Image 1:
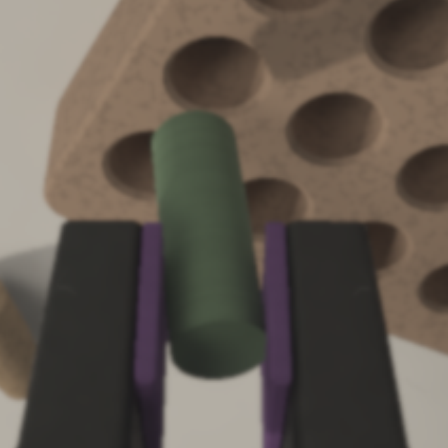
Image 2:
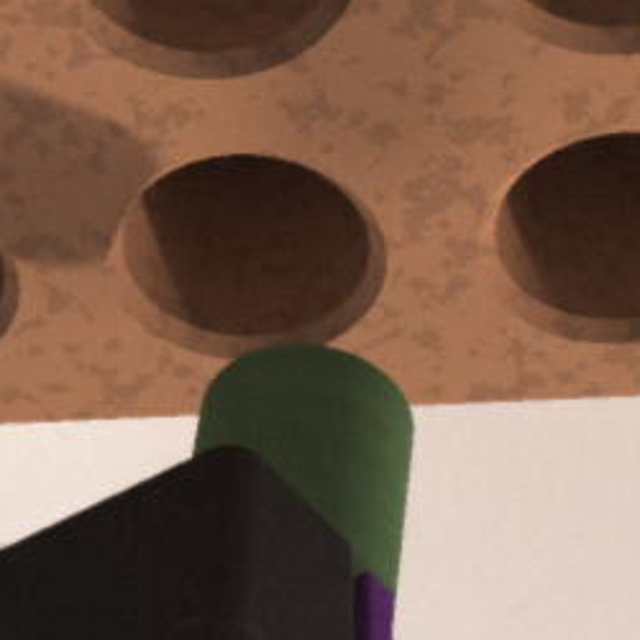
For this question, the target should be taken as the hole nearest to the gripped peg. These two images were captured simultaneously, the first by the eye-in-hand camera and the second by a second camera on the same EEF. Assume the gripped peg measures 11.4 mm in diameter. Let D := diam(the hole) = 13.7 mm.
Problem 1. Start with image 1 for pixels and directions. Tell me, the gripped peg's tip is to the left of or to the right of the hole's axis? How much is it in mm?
left, 3 mm

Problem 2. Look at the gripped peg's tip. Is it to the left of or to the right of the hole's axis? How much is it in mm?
left, 3 mm

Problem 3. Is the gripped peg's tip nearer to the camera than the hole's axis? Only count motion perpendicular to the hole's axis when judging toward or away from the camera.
no

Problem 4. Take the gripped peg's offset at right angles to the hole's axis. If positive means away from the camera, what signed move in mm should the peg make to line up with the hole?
-2 mm

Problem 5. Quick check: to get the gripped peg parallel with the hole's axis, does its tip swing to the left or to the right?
right

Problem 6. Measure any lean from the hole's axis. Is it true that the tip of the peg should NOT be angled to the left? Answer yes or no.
yes

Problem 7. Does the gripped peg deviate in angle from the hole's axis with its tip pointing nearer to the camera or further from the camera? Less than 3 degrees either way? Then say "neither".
neither

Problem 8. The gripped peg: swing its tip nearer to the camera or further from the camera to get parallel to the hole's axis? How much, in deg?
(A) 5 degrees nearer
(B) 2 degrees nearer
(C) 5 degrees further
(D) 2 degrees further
B

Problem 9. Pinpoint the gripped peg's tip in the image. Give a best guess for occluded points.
(194, 142)

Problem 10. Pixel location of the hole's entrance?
(217, 78)

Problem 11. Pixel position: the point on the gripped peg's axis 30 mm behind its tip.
(215, 315)

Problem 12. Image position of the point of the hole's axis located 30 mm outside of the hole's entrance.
(217, 237)

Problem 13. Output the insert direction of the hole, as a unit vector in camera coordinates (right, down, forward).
[0.02, -0.78, 0.62]

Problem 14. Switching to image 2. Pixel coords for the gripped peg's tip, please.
(306, 424)

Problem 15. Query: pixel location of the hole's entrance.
(245, 261)

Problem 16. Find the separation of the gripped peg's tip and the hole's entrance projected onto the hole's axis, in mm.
11 mm

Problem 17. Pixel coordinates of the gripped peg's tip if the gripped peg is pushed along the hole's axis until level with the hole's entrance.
(311, 279)

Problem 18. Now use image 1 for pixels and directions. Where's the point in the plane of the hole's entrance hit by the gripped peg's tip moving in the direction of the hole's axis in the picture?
(195, 90)

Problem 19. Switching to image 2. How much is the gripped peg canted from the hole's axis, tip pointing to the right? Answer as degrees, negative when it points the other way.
5
